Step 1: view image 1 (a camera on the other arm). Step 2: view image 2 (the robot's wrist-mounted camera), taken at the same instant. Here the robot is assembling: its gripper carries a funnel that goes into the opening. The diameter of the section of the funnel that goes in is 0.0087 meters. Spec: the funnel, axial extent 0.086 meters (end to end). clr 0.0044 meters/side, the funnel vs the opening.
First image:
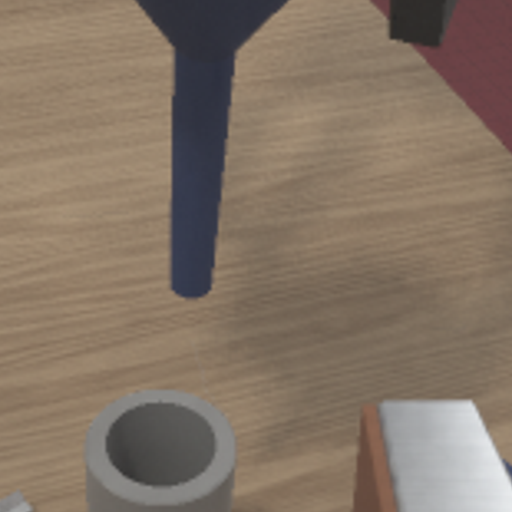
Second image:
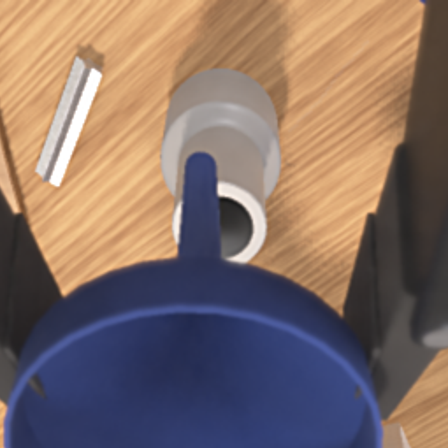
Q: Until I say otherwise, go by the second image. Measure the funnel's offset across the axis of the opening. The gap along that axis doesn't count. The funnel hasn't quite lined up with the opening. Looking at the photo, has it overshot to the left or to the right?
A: It has overshot to the left.
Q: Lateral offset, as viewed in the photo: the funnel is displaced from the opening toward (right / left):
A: Left
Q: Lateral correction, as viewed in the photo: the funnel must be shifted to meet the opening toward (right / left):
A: Right
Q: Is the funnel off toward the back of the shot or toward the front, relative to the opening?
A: Toward the front
